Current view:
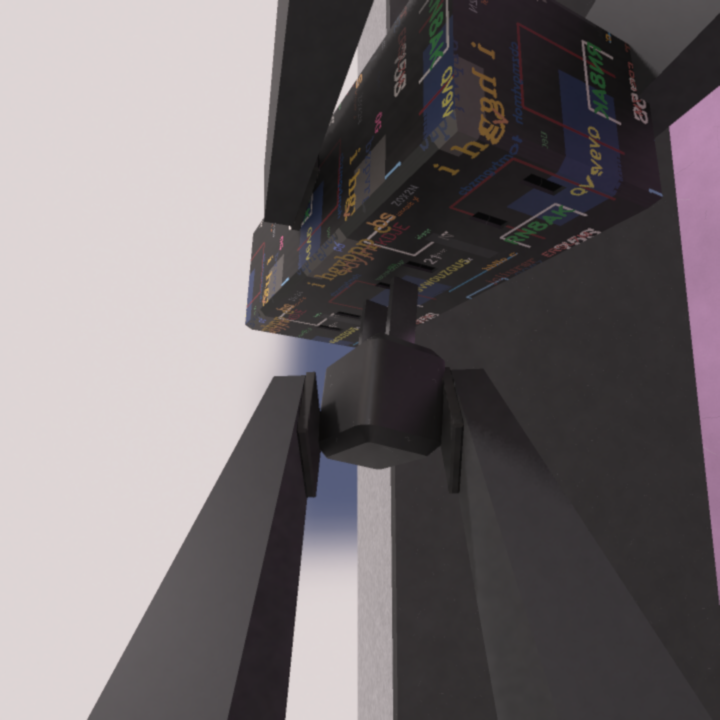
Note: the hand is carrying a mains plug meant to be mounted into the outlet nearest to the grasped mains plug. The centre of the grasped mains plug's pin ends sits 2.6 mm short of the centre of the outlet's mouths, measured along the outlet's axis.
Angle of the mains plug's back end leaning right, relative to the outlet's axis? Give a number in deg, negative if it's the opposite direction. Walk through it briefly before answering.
Tip at [390, 292]
30 mm back along its center line: [378, 417]
If it were straight, that would be at [388, 422]
The difference has a component of 9.8 px left
At about 4.73 px/mm, that's 9.8 / 4.73 = 2.1 mm
Its back end leans asin(2.1 / 30) = 4° that way, so its tip points right
Answer: -4

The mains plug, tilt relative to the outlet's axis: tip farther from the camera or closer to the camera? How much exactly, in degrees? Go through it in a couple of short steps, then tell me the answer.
If it were straight, the mains plug would be seen about 67° from end-on
It's seen about 59° from end-on
Its back end leans 67 - 59 = 8° closer to the camera, so its tip points farther from the camera
Answer: Farther, 8°

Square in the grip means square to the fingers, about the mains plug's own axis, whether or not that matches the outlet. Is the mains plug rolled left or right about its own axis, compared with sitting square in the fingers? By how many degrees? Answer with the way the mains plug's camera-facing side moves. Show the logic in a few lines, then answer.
Across its tip, its midline runs from [378, 288] to [401, 297]
Square in the fingers, that would run from [376, 291] to [403, 293]
So it's rolled about 31° right
Answer: Right, 31°

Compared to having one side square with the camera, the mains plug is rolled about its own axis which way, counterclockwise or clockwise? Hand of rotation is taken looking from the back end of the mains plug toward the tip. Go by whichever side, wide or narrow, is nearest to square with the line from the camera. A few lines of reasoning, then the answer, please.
Across its tip, its midline runs from [378, 288] to [401, 297]
Square to the camera, that would run from [376, 291] to [403, 294]
So it's rolled about 28° clockwise
Answer: Clockwise

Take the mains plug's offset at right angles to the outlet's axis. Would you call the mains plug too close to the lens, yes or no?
No

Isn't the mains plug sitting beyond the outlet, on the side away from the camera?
Yes

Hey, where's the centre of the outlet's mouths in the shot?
[405, 277]

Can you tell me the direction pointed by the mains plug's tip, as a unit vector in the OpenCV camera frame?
[0.11, -0.91, 0.39]

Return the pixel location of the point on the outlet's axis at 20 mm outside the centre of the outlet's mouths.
[405, 363]

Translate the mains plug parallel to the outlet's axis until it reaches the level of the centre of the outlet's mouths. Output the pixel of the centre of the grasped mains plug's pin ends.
[390, 282]

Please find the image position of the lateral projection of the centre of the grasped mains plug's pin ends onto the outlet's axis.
[405, 288]

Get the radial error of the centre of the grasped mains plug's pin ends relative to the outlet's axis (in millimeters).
4.4 mm
